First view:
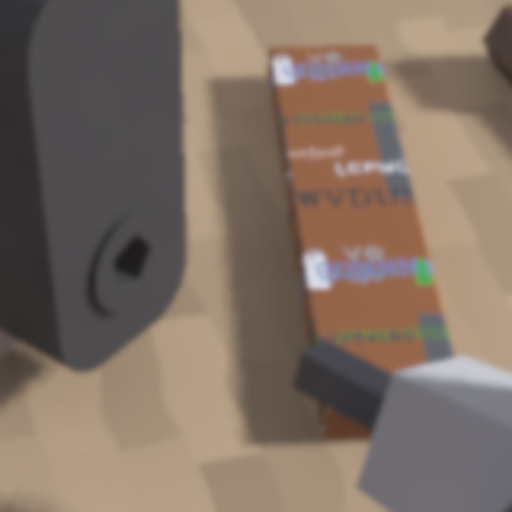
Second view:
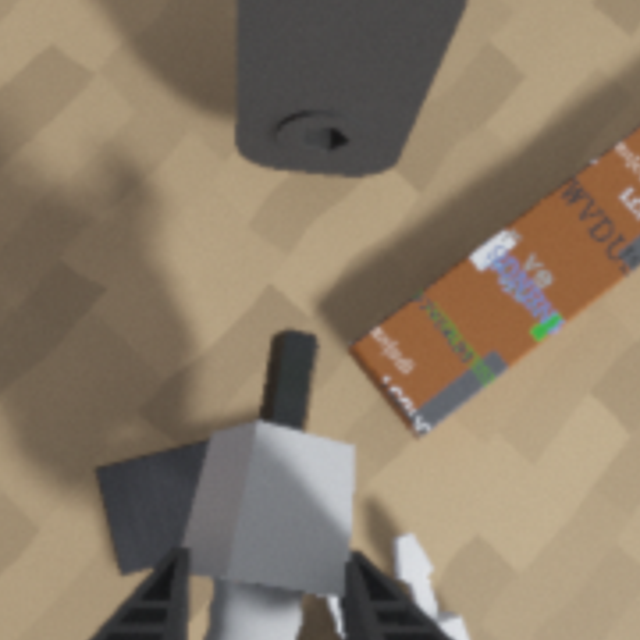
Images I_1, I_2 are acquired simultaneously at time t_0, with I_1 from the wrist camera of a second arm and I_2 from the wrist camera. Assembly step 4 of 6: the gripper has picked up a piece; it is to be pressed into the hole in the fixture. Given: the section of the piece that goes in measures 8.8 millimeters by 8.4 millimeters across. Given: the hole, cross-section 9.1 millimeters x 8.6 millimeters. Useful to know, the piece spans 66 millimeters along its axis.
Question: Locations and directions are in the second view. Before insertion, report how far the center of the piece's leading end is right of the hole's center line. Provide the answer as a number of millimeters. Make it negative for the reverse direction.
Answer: -2
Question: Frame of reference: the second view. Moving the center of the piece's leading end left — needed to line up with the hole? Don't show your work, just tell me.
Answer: No
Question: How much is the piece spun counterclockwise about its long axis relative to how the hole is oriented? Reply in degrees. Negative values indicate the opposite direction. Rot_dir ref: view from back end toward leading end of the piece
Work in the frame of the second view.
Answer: -25
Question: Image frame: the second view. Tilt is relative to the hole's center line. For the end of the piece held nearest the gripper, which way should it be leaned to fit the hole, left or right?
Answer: right
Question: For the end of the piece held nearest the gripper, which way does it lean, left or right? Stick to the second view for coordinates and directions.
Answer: left
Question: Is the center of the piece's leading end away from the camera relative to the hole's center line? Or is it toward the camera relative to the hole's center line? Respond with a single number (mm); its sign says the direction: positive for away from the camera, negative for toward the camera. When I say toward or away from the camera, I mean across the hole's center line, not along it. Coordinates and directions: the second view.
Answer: 0
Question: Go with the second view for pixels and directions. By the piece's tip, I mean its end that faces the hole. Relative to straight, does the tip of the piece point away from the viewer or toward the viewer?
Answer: away
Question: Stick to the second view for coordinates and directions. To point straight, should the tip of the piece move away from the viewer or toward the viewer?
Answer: toward
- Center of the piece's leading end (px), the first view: (311, 366)
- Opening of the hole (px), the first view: (131, 262)
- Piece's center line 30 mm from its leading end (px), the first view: (475, 456)
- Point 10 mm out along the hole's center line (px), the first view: (180, 287)
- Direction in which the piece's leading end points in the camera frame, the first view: [-0.73, -0.48, 0.47]
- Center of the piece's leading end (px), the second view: (297, 336)
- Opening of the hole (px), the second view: (324, 139)
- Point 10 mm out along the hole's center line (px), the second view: (320, 192)
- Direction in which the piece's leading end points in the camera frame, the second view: [0.15, -0.97, 0.20]
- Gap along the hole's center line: 37 mm
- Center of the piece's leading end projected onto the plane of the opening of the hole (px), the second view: (311, 138)
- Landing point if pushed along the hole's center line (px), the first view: (122, 268)
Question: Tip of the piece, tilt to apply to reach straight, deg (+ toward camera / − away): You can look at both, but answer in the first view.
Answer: 6°
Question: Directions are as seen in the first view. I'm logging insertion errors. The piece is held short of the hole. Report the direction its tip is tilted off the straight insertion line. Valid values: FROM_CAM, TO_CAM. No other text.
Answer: FROM_CAM
